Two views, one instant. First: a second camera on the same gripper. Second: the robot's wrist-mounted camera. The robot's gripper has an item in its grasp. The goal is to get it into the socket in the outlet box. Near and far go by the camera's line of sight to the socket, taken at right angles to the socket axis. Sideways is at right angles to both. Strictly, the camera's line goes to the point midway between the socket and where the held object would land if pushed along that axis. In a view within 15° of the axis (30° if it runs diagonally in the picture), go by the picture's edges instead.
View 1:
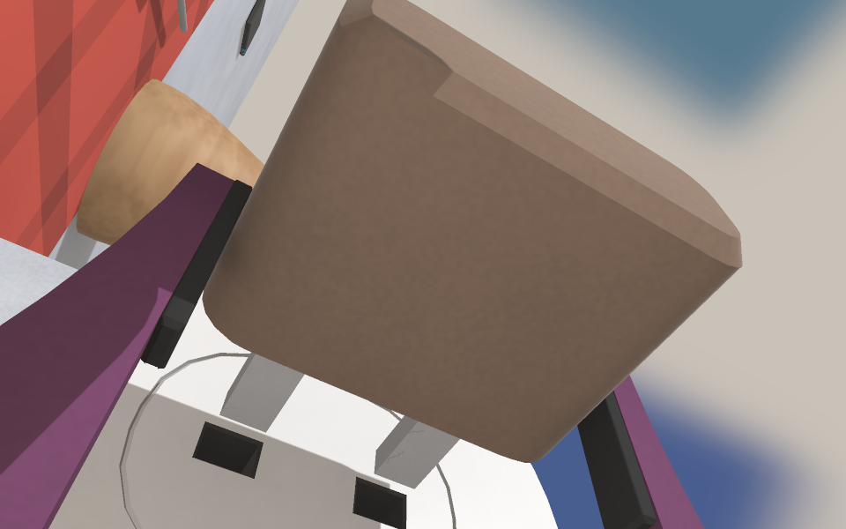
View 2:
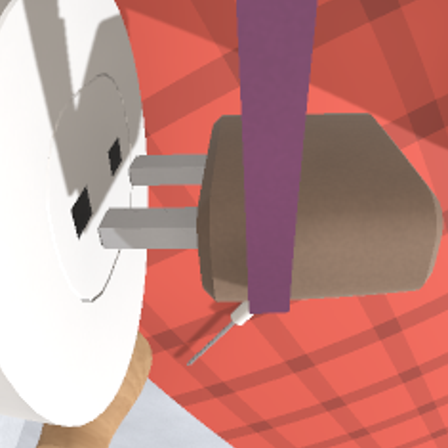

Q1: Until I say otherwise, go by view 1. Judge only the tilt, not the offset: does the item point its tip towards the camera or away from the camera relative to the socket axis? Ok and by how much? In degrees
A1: 0.3 degrees away
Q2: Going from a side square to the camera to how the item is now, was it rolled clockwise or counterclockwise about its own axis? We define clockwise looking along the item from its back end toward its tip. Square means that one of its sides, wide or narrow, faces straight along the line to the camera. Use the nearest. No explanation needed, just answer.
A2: counterclockwise
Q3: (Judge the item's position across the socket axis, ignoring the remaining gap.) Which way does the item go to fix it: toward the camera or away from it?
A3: Toward the camera, 3.0 mm.
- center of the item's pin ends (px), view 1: (321, 444)
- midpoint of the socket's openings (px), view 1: (307, 477)
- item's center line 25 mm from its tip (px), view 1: (415, 318)
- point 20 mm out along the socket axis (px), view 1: (379, 382)
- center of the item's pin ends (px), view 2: (119, 195)
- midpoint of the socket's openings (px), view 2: (100, 181)
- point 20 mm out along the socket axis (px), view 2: (204, 179)
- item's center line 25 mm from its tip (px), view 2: (250, 193)
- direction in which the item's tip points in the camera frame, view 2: [-1.00, 0.02, -0.03]
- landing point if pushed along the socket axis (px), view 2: (103, 196)
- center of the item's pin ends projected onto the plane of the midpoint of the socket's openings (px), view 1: (311, 458)
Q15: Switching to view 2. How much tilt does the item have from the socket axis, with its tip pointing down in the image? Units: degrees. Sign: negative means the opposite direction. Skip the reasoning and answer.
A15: 0.3
